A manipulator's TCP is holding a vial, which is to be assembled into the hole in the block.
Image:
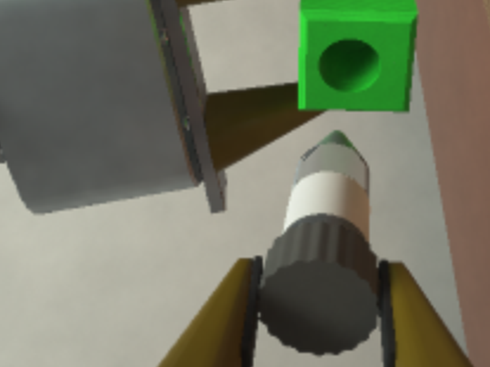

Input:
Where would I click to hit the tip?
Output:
(337, 137)
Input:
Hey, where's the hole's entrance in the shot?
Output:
(349, 66)
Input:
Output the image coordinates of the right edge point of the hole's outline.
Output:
(381, 65)
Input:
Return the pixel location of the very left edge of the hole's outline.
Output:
(318, 66)
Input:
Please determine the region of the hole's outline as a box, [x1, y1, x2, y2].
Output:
[318, 39, 380, 92]
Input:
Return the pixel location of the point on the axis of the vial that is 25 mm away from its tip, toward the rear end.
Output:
(330, 194)
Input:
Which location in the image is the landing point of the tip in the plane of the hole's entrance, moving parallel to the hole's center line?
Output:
(337, 83)
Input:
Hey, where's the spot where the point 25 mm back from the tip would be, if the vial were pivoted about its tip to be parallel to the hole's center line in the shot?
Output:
(337, 201)
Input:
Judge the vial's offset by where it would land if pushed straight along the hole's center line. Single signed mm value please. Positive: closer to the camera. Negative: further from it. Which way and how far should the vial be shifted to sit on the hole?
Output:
6.7
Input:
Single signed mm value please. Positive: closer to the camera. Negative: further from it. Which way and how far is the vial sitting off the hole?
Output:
-6.7
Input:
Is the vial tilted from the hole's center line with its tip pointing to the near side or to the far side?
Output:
far side
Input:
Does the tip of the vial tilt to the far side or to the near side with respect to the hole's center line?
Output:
far side
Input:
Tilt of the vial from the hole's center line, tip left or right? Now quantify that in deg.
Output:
right, 4 deg
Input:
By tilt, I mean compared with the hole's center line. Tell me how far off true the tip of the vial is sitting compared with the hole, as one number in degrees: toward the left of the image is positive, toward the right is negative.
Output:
-4°
